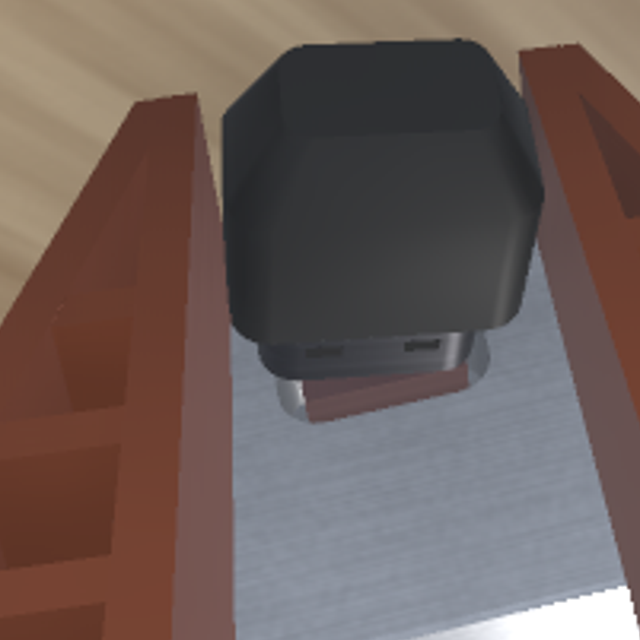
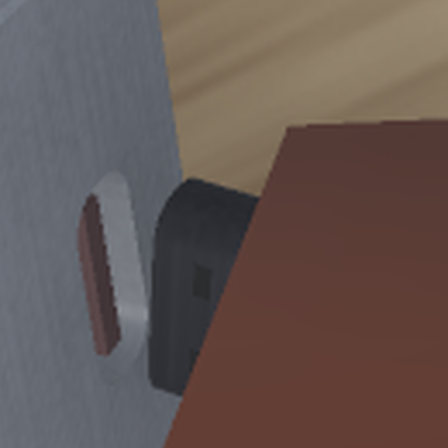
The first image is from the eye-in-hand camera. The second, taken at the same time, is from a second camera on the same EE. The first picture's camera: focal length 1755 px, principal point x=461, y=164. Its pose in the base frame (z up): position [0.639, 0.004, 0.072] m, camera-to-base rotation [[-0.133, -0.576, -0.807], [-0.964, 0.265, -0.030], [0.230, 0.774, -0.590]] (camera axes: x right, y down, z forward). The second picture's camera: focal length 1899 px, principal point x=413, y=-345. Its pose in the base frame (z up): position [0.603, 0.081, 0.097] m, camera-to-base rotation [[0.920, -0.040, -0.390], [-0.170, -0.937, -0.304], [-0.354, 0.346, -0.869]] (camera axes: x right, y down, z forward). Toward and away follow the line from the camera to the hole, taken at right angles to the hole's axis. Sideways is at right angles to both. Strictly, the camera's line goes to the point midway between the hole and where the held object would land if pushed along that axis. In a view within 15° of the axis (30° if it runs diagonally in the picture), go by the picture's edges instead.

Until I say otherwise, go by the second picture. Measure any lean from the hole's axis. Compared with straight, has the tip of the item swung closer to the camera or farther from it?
closer

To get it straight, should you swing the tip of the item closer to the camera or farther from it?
farther

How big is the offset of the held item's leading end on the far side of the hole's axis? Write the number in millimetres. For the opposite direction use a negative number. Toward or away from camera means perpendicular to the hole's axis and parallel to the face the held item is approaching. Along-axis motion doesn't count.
-0.8

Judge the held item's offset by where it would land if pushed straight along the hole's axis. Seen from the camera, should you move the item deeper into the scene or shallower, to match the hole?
Deeper

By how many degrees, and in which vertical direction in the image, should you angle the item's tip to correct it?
6° down

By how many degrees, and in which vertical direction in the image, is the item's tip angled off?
6° up

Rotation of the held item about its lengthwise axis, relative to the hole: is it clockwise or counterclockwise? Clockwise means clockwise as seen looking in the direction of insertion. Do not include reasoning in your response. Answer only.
Clockwise

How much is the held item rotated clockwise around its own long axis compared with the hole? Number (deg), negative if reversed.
5
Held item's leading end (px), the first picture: x=365, y=338
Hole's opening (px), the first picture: x=382, y=366
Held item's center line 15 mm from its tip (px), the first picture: x=378, y=201
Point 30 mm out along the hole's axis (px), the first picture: x=337, y=86
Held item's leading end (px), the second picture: x=171, y=282
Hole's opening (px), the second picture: x=113, y=278
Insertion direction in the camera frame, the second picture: [-0.93, -0.05, 0.36]
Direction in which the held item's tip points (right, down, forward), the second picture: [-0.93, -0.18, 0.31]
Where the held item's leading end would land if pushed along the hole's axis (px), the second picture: x=109, y=270
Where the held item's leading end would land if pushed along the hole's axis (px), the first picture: x=371, y=372

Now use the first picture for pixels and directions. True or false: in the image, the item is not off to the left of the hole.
False
